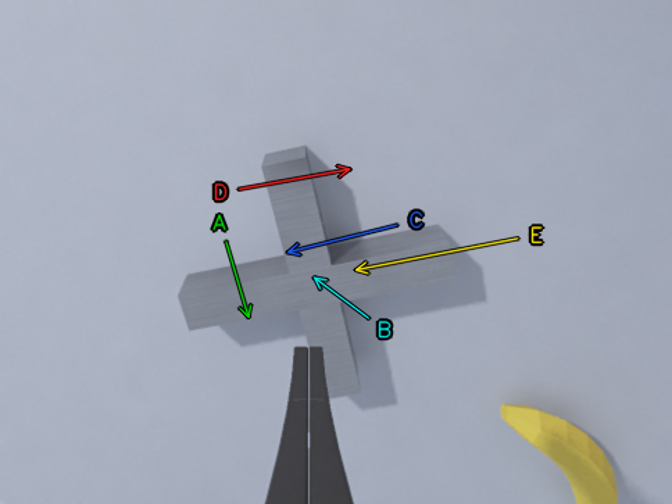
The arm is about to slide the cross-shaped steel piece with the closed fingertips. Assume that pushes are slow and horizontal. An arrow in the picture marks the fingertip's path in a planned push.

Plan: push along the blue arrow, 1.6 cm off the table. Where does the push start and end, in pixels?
From (397, 225) to (288, 252)

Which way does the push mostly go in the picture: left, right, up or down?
left

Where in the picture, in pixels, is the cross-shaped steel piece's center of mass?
(314, 277)

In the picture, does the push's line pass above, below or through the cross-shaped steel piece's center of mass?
Above it

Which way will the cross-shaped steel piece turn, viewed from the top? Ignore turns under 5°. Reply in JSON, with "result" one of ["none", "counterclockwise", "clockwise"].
{"result": "counterclockwise"}
